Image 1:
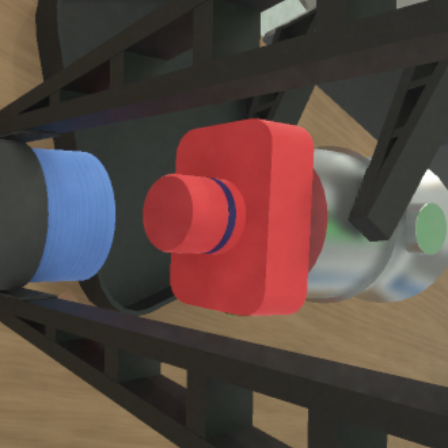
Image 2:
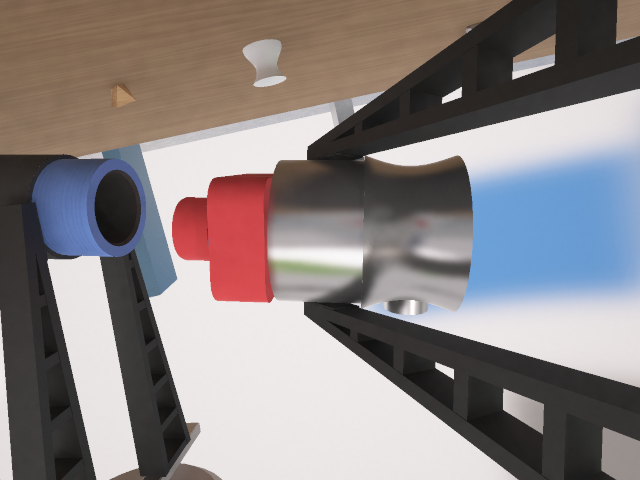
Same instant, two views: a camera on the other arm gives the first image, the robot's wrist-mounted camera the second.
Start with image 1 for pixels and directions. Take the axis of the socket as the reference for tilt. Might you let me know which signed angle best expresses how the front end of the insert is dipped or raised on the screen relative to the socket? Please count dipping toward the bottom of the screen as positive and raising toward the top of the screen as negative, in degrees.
-2°
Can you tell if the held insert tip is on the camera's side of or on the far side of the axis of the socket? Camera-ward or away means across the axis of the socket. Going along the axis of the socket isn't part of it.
camera's side
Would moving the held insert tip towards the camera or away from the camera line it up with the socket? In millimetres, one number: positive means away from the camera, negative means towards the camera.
6.3
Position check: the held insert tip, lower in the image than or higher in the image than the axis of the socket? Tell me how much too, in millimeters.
1.3 mm higher
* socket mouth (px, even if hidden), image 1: [77, 216]
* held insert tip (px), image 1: [166, 212]
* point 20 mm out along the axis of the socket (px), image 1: [141, 217]
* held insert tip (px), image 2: [185, 228]
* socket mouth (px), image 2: [119, 208]
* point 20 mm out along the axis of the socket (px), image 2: [176, 209]
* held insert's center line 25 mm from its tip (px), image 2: [259, 230]
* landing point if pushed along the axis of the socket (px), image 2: [119, 227]
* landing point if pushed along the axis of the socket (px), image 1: [91, 211]
